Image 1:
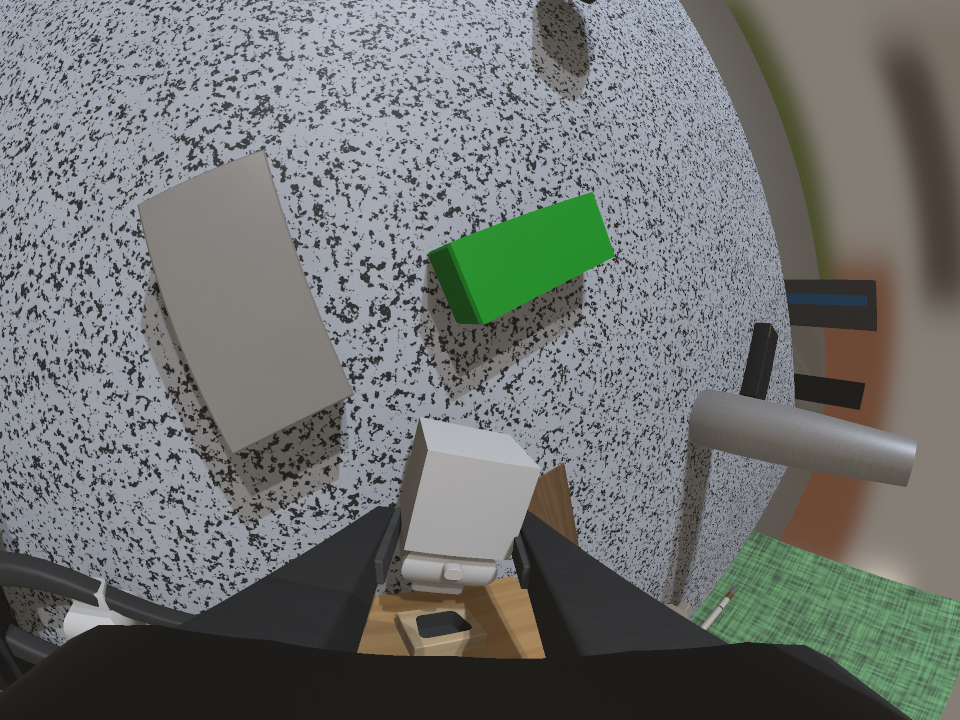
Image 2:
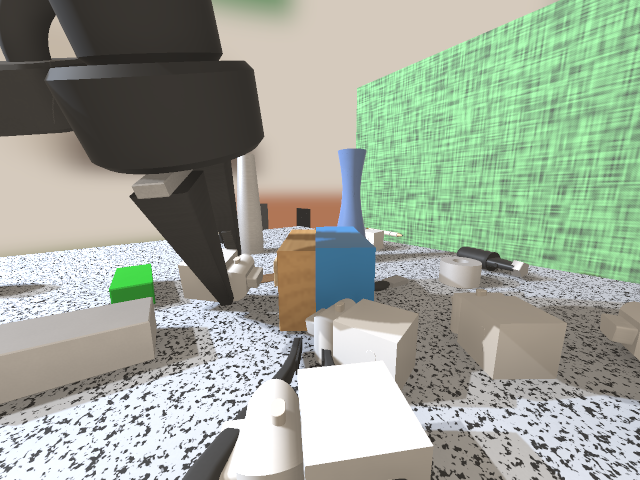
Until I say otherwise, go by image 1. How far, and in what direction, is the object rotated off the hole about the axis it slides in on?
13.8 degrees clockwise
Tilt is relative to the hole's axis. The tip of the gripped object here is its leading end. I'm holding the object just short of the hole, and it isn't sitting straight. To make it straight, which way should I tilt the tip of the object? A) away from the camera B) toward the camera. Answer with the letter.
B
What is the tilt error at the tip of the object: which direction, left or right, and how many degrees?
Left, 6.6°
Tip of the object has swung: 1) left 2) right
1
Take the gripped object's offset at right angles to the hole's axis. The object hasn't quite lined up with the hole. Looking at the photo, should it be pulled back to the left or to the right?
It should be pulled back to the right.
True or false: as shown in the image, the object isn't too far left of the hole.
False
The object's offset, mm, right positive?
-3.9 mm
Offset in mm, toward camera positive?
-6.0 mm
